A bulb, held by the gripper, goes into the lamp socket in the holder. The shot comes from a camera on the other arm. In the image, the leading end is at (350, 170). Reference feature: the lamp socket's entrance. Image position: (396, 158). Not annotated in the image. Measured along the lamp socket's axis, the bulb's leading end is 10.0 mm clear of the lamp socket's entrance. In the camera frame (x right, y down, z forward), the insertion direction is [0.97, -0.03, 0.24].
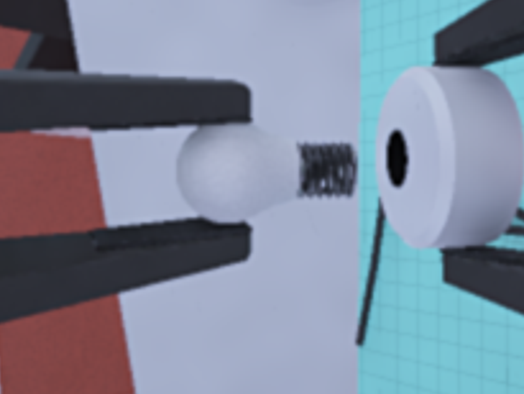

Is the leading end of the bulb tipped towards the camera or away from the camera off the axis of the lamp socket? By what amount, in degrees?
2° towards
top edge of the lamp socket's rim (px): (395, 128)
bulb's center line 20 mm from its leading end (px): (254, 170)
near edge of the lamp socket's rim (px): (408, 158)
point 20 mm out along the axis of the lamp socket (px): (304, 160)
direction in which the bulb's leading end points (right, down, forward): [0.98, 0.00, 0.20]
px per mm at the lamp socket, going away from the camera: 1.8
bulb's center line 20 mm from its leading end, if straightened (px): (255, 172)
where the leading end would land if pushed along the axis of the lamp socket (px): (396, 168)
